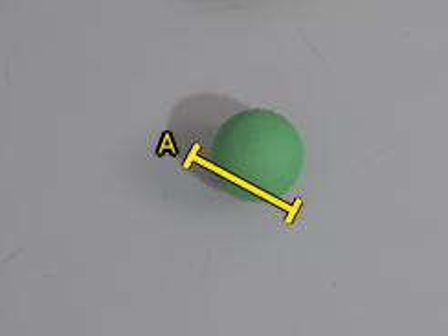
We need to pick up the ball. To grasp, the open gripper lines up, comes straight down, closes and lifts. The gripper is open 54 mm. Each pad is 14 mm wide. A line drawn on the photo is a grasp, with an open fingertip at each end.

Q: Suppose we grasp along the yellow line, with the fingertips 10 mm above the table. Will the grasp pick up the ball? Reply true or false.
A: true
